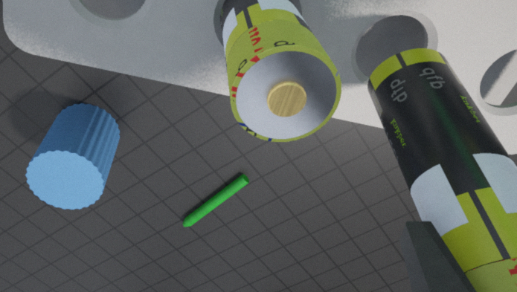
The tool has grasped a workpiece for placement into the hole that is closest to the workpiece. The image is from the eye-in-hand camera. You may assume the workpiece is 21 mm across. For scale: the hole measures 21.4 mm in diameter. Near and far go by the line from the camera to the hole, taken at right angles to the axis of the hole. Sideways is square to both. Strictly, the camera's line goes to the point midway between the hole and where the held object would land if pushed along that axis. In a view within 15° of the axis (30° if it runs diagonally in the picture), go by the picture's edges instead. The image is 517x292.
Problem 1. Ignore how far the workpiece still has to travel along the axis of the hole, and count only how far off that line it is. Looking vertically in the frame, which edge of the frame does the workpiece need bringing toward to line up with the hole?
The top edge

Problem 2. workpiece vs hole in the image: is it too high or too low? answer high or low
low

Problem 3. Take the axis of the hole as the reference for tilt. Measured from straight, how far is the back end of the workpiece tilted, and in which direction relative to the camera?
11°, away from the camera

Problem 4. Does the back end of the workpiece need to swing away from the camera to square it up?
No

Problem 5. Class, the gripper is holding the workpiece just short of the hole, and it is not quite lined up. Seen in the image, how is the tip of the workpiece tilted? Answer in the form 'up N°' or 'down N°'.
up 12°

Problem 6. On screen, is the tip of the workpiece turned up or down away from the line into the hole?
up
